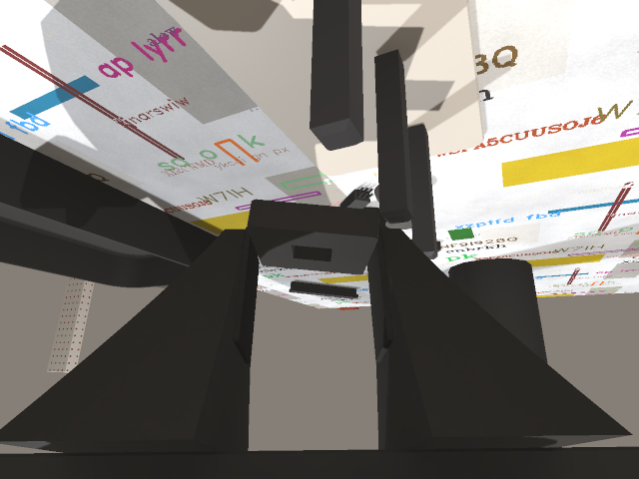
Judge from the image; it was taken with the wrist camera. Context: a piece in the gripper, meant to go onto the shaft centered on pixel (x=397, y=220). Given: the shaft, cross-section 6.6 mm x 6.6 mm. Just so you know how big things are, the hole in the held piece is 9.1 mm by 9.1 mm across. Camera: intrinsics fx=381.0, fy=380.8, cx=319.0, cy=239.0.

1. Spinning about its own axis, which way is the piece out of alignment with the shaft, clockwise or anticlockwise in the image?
It's out clockwise.
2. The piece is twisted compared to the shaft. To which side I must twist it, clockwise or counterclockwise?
Counterclockwise
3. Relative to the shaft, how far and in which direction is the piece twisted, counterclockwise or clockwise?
It's twisted 26° clockwise.
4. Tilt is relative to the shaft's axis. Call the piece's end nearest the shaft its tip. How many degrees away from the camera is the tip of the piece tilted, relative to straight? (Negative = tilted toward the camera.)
4°
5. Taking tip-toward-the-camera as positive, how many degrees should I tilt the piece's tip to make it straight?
4 degrees
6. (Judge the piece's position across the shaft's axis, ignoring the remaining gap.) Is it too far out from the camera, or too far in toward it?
Too far in toward the camera, 2.7 mm.
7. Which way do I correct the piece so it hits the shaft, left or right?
right
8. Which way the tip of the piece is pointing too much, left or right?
It points too much to the right.
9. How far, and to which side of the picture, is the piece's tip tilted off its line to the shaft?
4° to the right
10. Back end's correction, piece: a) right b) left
a
